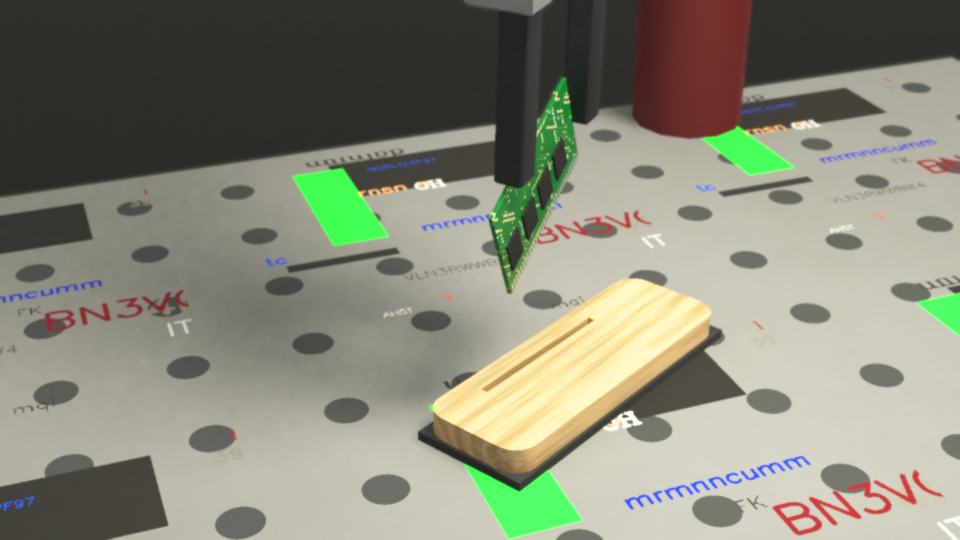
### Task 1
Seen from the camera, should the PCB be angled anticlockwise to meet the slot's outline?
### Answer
No
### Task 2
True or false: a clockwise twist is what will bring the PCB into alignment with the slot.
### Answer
True
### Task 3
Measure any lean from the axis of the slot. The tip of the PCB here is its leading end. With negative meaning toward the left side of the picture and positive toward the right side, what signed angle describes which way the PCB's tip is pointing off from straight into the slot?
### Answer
+8.0°
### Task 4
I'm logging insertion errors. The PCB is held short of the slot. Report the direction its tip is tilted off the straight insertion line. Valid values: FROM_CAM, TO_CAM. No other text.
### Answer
FROM_CAM
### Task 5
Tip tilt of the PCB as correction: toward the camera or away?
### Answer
As correction, the tip should be tilted 25.3° toward the camera.
